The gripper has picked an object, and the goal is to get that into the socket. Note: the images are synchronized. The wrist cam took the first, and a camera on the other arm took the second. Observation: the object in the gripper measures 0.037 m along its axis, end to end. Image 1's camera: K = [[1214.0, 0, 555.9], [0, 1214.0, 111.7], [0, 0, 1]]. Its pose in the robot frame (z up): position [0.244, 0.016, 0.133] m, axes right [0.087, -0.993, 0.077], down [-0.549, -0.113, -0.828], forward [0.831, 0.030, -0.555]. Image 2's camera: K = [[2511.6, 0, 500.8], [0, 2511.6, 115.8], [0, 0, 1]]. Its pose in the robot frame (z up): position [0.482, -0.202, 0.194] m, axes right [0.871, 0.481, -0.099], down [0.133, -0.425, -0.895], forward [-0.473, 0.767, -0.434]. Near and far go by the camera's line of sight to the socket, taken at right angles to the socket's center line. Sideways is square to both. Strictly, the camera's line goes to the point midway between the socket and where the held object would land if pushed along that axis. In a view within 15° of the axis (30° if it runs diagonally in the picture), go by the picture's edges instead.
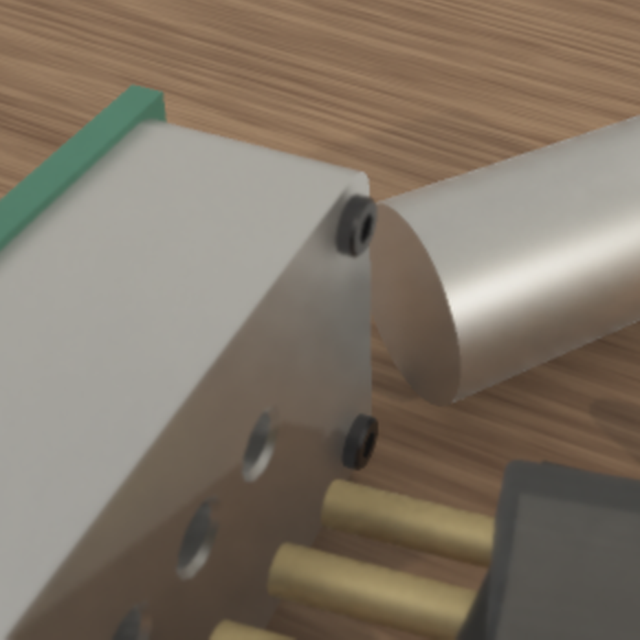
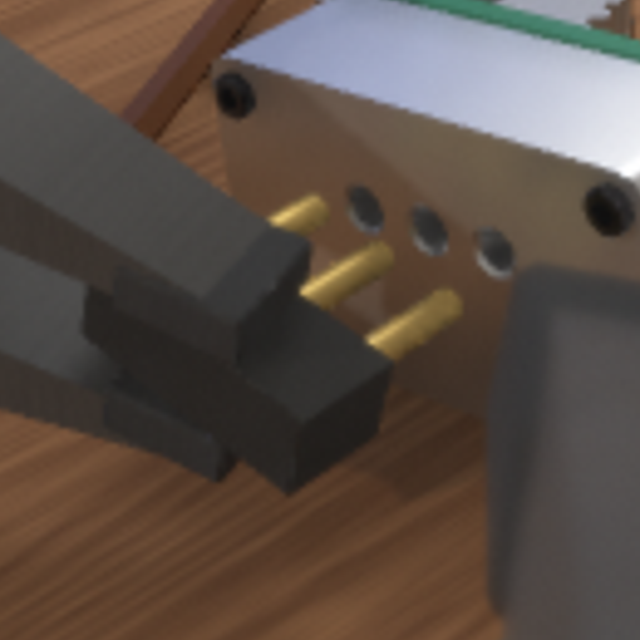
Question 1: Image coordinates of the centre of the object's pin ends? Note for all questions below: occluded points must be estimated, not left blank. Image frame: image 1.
(279, 569)
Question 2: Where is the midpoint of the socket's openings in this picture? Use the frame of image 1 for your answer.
(199, 537)
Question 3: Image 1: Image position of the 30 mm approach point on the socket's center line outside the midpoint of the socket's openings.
(501, 635)
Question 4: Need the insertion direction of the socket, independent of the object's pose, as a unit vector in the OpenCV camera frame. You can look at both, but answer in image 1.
[-0.95, -0.22, 0.20]
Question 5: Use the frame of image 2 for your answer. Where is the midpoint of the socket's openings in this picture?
(427, 230)
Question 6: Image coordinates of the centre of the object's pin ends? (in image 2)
(381, 255)
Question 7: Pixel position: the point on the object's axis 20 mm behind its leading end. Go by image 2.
(279, 319)
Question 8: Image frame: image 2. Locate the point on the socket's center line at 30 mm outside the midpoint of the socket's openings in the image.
(270, 328)
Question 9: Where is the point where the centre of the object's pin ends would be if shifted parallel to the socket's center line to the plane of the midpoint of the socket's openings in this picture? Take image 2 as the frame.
(423, 229)
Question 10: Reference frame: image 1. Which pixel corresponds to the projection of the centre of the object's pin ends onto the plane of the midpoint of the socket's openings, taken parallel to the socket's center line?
(196, 542)
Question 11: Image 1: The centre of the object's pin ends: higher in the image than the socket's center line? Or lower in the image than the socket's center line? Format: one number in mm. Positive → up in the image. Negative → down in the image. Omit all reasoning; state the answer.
0
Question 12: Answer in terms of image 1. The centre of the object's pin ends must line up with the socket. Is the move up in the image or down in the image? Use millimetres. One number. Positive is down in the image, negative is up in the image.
0
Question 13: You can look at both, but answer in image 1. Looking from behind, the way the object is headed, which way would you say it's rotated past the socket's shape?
Clockwise.
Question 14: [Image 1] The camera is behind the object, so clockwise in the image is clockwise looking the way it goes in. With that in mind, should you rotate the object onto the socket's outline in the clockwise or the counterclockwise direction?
Rotate it in the counterclockwise direction.
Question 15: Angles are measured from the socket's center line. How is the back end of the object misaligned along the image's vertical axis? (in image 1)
Tilted up
